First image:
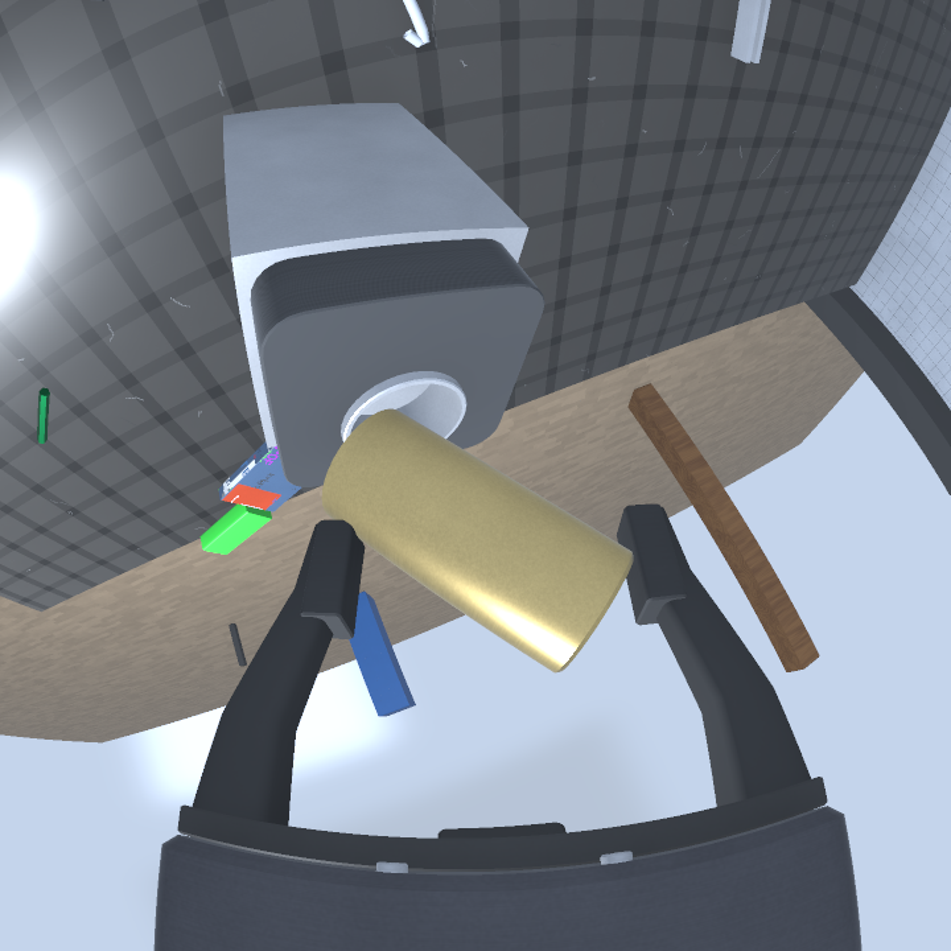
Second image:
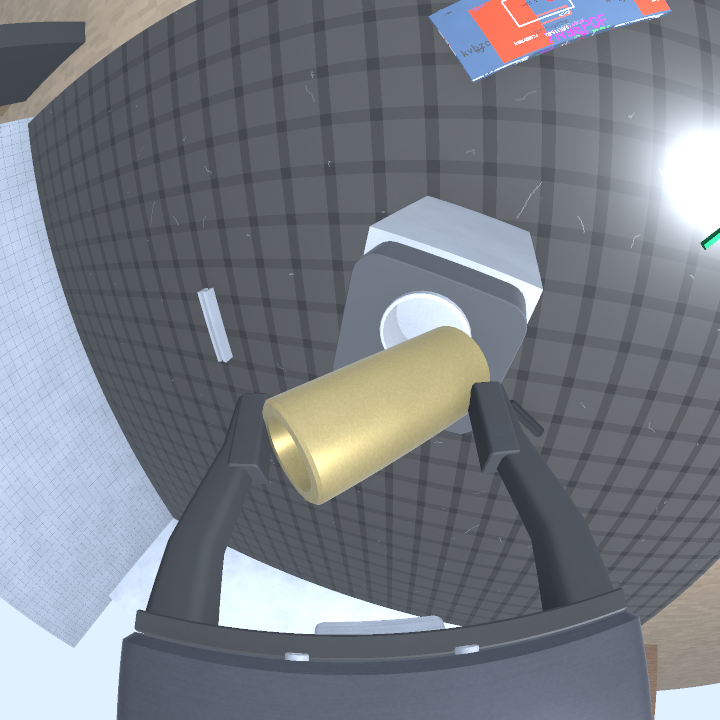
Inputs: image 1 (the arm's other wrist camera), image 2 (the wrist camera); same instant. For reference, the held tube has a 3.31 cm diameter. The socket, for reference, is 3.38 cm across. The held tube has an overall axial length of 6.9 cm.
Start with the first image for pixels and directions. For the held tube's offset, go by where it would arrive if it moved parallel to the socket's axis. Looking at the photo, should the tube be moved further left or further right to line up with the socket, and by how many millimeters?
Further right, 14 mm
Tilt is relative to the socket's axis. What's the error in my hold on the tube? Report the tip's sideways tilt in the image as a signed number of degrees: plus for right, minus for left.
-31°
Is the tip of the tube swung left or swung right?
It's swung left.
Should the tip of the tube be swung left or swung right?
It should be swung right.
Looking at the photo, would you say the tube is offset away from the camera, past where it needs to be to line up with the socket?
No
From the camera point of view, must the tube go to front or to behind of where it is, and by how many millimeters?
To behind, 6 mm
